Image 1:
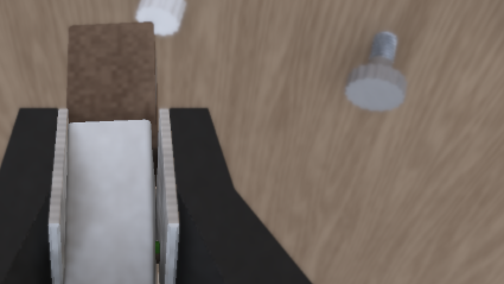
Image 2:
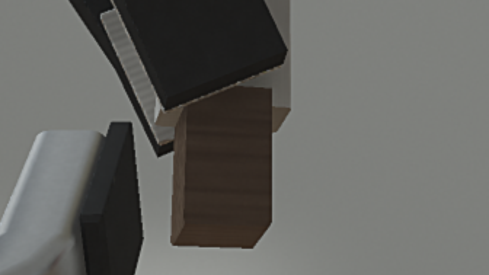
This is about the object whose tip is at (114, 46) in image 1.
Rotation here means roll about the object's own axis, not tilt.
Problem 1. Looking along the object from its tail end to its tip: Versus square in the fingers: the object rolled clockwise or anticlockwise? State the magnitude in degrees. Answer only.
5 deg anticlockwise

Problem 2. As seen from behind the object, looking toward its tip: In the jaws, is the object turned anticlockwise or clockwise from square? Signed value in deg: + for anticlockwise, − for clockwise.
5
